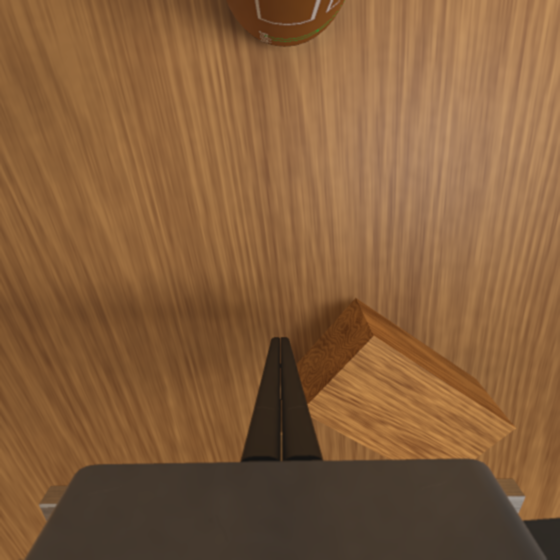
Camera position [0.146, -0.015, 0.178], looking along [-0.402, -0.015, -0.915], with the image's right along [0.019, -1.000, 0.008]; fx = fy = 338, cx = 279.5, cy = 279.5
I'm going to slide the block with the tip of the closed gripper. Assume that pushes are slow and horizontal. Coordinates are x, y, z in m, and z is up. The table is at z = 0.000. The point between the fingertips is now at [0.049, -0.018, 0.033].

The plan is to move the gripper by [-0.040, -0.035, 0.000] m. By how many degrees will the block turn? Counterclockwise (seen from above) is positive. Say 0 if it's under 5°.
10

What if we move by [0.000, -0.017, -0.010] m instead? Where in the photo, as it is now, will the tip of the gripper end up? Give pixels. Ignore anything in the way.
[311, 329]

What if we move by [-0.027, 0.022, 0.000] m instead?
[238, 382]
